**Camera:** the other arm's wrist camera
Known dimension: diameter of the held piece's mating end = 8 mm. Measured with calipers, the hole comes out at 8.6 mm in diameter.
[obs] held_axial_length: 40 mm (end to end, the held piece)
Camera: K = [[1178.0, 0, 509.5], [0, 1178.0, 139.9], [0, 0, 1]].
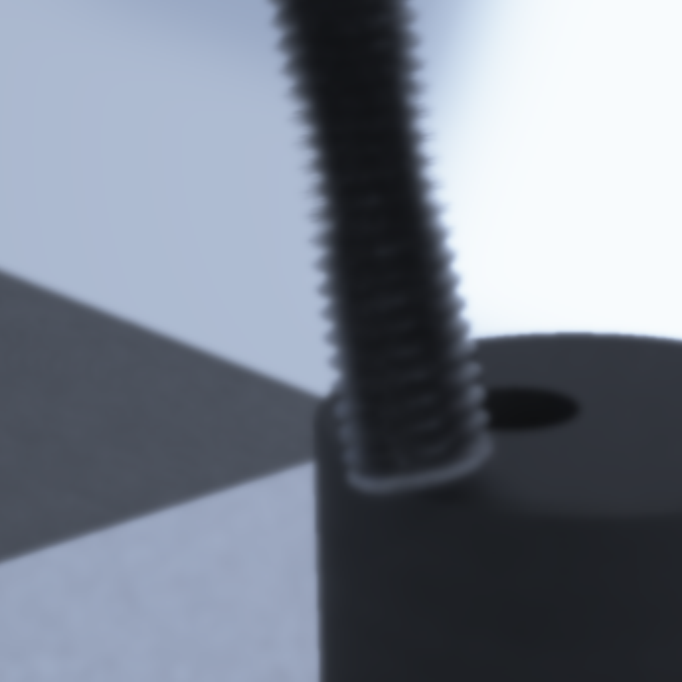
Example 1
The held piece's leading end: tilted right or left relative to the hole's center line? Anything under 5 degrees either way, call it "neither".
right

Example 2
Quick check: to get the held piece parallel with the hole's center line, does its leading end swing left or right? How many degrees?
left, 8.9 degrees

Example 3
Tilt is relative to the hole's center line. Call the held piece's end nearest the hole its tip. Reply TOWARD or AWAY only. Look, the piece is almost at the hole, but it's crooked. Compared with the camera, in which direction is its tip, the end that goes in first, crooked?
TOWARD

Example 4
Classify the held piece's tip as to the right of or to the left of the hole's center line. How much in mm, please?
left, 5.2 mm

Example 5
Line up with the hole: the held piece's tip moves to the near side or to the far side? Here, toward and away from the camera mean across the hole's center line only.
far side

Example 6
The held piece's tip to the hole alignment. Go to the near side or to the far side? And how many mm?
far side, 11.8 mm

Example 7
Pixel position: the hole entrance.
(512, 408)

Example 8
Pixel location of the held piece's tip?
(421, 468)

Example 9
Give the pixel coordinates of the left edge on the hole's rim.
(443, 409)

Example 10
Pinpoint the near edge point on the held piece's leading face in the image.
(417, 489)

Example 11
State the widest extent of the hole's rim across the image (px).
137 px

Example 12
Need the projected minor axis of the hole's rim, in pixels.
45 px

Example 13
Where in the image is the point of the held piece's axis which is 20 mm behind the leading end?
(358, 93)

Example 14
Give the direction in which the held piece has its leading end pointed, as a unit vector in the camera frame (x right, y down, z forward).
[0.17, 0.99, 0.01]

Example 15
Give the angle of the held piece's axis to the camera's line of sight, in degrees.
75.1 degrees

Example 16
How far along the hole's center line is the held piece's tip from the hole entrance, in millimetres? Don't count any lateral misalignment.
0.8 mm

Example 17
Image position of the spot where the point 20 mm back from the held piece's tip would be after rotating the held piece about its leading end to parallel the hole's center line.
(415, 88)

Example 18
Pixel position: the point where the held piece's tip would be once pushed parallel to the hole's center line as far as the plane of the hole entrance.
(421, 483)
